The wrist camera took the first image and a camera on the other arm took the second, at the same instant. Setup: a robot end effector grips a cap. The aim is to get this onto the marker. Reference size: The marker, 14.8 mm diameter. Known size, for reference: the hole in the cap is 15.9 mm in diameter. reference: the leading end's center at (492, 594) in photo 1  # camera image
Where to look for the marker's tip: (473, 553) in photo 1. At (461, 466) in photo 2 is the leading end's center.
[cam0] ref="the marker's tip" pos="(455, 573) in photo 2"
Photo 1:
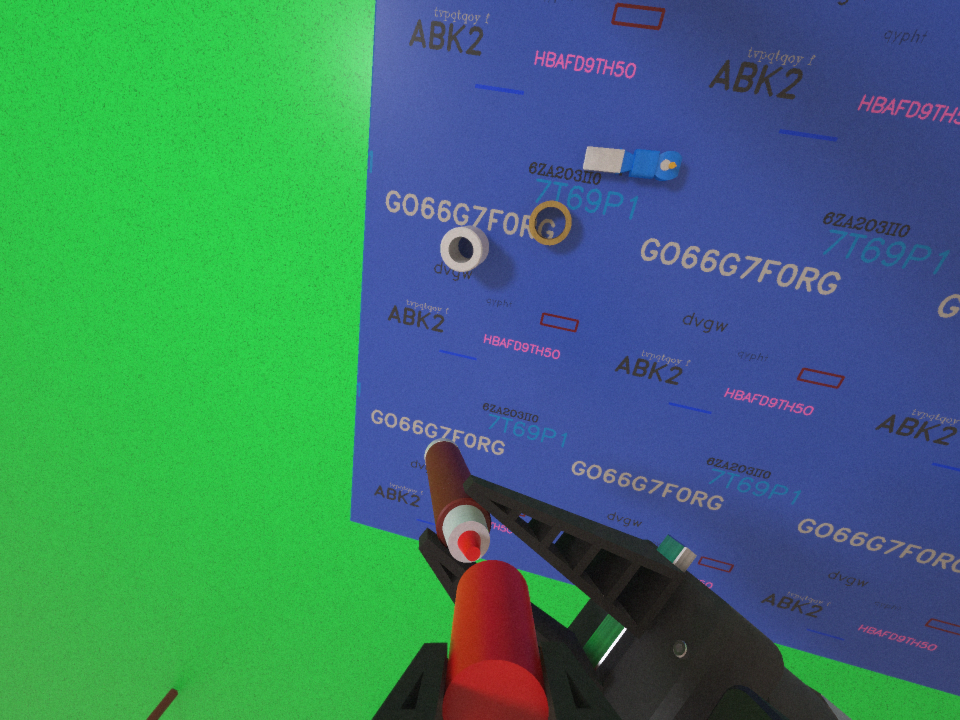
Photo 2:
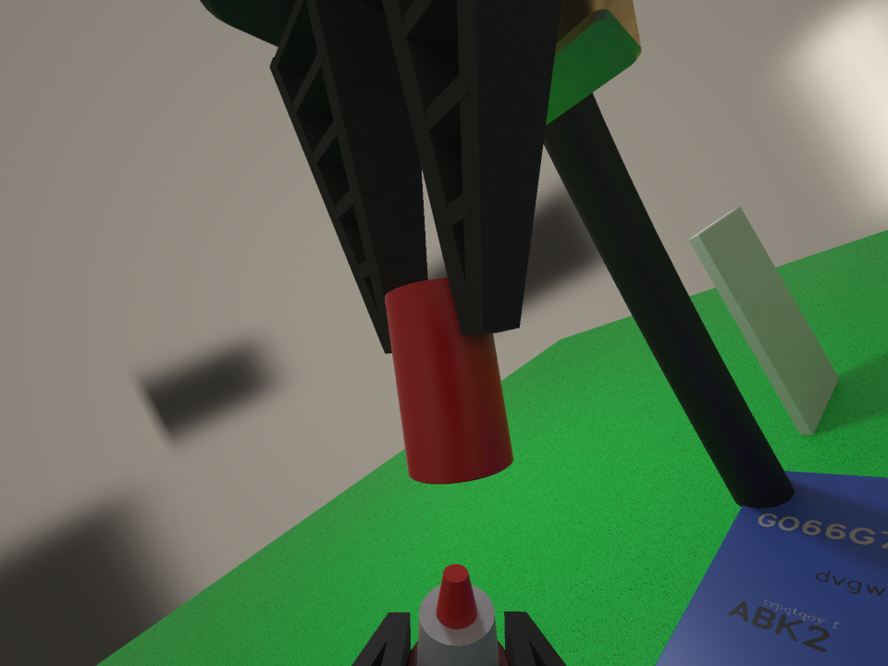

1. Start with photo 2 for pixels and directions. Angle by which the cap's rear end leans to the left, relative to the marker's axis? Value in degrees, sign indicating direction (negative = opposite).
7
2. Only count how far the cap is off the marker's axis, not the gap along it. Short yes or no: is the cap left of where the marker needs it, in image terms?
No
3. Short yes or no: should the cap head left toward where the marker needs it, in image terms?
Yes
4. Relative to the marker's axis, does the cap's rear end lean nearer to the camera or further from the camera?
further
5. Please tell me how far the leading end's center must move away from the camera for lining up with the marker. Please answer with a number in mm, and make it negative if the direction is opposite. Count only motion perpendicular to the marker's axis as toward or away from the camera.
0.8
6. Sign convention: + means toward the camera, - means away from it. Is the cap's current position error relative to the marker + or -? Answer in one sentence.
The error is +.
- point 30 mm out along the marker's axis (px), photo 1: (496, 627)
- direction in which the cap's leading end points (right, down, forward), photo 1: [0.02, -0.04, 1.00]
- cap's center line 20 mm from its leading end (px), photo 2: (443, 349)
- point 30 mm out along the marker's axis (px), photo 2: (451, 405)
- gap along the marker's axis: 19.7 mm
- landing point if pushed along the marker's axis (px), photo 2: (463, 576)
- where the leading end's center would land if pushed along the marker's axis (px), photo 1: (478, 551)
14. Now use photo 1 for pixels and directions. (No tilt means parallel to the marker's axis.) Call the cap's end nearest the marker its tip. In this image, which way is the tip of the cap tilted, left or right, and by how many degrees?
Right, 11 degrees
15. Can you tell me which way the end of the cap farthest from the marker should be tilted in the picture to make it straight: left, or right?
Right
